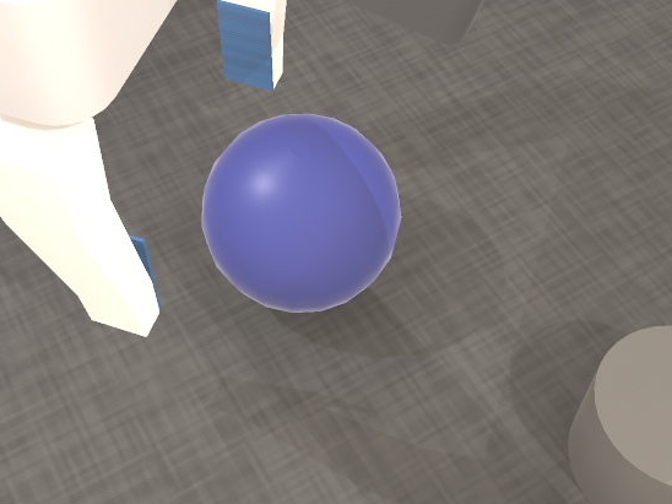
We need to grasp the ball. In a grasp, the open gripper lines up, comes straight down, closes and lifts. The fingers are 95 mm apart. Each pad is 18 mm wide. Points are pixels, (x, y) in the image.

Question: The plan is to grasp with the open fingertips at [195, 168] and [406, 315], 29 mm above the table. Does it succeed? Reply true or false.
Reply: true
